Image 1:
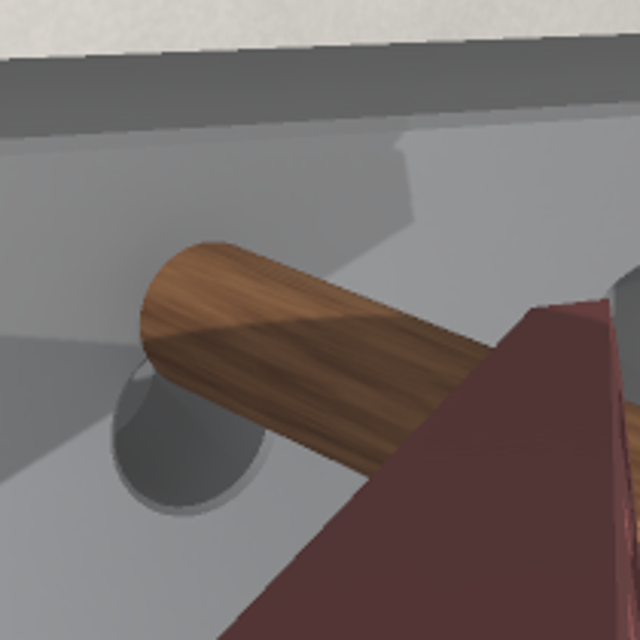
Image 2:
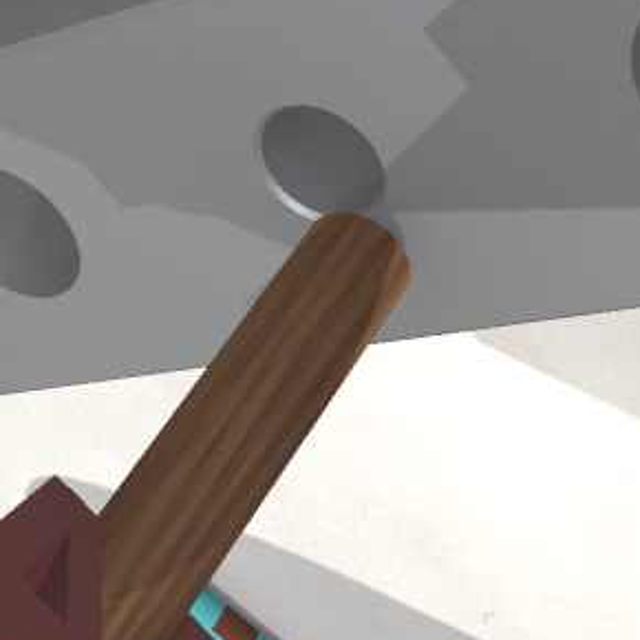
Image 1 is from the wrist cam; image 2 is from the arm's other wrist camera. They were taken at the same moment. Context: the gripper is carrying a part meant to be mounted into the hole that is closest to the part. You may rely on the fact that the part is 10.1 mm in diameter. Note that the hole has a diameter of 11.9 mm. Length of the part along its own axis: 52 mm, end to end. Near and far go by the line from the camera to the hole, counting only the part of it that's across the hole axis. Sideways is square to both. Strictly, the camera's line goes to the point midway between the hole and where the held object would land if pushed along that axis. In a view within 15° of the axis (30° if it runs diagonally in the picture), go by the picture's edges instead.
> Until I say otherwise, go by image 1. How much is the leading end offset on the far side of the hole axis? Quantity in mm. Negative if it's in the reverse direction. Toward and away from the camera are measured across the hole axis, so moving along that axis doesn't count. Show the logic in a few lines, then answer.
Image 1: leading end at (207, 315), hole at (196, 424)
Image 2: leading end at (358, 258), hole at (318, 166)
Let g be the gap along the axis, d the offset away from image 1's camera, and s the offset downward in image 1
s ≈ -6.9 mm
In image 1 it looks -2.6 mm out along the axis: 0.55 g + 0.83 d + 0.03 s = -2.6
In image 2 it looks 7.7 mm across the axis (right is positive): -0.85 d - 0.52 s = 7.7
Solving: g = 2.9 mm, d = -4.8 mm
Final answer: -4.8
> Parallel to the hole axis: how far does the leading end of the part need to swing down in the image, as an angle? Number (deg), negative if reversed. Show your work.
Leading end at (207, 315)
20 mm back along its center line: (371, 387)
If it were straight, that would be at (370, 385)
The difference has a component of 2.0 px down in the image
At about 16.38 px/mm, that's 2.0 / 16.38 = 0.1 mm
Its back end leans asin(0.1 / 20) = 0° that way
Final answer: 0
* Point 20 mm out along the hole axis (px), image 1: (355, 501)
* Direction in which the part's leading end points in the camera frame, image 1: [-0.62, -0.20, 0.76]
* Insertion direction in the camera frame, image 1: [-0.62, -0.19, 0.76]
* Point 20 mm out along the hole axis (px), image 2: (213, 308)
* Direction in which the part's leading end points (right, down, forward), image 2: [0.48, -0.65, 0.59]
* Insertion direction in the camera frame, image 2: [0.47, -0.65, 0.59]
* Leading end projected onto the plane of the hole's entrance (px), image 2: (371, 239)
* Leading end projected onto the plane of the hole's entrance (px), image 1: (186, 306)
